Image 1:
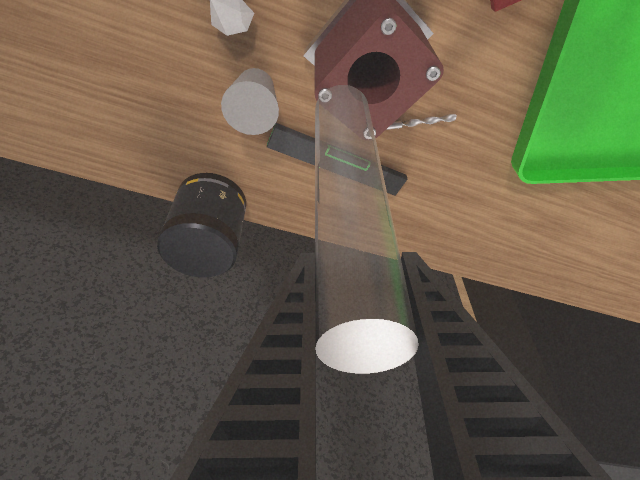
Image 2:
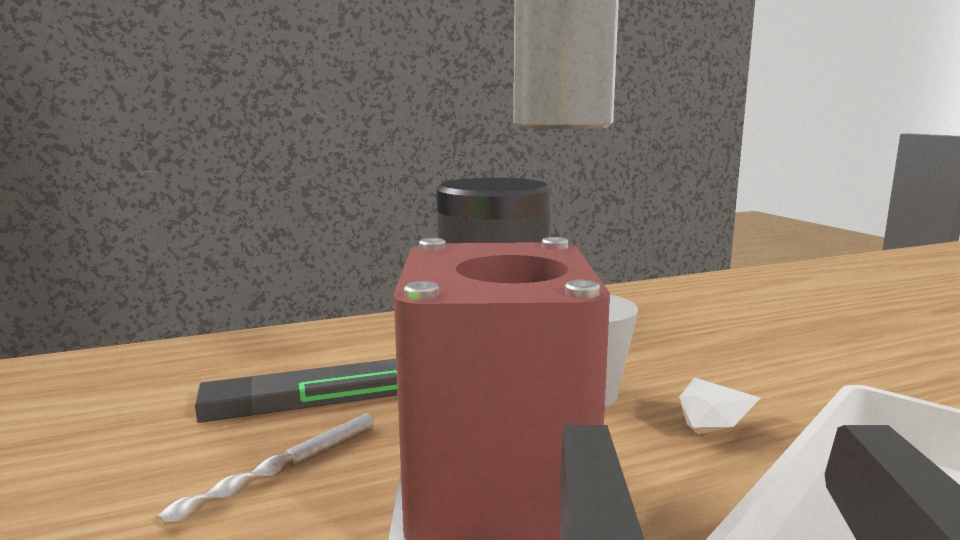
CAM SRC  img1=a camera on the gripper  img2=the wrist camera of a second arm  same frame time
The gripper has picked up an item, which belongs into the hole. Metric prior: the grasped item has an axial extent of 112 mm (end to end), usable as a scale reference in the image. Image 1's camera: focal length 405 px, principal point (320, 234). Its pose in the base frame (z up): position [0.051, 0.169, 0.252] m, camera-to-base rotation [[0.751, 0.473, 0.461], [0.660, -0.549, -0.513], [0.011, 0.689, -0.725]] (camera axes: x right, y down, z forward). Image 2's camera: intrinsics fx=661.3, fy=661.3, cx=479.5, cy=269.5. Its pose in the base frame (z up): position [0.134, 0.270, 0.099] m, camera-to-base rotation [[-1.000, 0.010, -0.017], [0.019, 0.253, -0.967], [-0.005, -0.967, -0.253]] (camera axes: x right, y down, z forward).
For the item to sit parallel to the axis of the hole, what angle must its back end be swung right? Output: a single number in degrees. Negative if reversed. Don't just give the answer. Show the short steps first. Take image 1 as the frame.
Tip at (341, 110)
50 mm back along its center line: (349, 180)
If it were straight, that would be at (349, 180)
The difference has a component of 0.0 px right
At about 3.02 px/mm, that's 0.0 / 3.02 = 0.0 mm
Its back end leans asin(0.0 / 50) = 0° that way
So: 0
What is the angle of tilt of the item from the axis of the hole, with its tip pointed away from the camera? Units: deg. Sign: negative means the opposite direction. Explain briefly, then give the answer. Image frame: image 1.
If it were straight, the item would be seen about 27° from end-on
It's seen about 27° from end-on
Its back end leans 27 - 27 = 0°
So: 0
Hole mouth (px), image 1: (373, 79)
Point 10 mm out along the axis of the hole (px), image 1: (375, 88)
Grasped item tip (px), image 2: (562, 127)
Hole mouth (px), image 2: (511, 268)
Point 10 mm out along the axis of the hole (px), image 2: (512, 223)
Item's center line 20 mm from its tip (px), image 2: (565, 34)
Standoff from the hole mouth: 30.2 mm
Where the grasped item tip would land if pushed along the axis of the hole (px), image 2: (559, 255)
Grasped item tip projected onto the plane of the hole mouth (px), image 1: (338, 80)
